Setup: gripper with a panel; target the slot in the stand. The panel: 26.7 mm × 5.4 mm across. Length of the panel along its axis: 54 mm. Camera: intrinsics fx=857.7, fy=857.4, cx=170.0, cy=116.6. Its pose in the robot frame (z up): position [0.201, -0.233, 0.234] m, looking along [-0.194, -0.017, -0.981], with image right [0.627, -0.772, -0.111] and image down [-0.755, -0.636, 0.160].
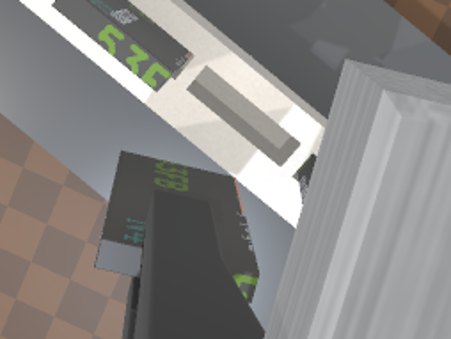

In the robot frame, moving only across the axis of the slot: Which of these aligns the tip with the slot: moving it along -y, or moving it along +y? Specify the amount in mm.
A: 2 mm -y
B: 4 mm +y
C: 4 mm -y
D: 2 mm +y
C
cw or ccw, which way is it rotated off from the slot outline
ccw
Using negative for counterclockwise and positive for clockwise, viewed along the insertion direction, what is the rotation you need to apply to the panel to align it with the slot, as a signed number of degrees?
+25°
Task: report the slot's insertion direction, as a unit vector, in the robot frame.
[0.00, 0.00, -1.00]
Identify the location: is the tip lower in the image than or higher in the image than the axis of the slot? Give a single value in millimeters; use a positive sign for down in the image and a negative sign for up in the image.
12
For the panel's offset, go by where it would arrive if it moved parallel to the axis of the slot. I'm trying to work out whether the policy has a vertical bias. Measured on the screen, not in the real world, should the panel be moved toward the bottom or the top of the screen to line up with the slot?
Top
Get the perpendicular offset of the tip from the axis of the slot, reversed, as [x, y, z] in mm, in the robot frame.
[18.6, -4.0, 0.0]
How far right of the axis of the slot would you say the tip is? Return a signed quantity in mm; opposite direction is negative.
-15
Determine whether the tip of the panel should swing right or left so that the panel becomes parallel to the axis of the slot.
Right
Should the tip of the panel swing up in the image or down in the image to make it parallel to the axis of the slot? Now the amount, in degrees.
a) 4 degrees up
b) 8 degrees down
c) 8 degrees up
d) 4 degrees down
d
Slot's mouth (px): (243, 116)
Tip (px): (175, 174)
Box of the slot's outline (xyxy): [185, 64, 301, 167]
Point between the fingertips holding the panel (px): (168, 250)
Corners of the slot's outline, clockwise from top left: (206, 64), (301, 143), (280, 167), (185, 89)
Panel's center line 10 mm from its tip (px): (175, 188)
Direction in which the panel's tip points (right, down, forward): [0.00, -0.22, 0.97]
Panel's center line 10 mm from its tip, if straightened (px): (170, 185)
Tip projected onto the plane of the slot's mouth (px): (180, 165)
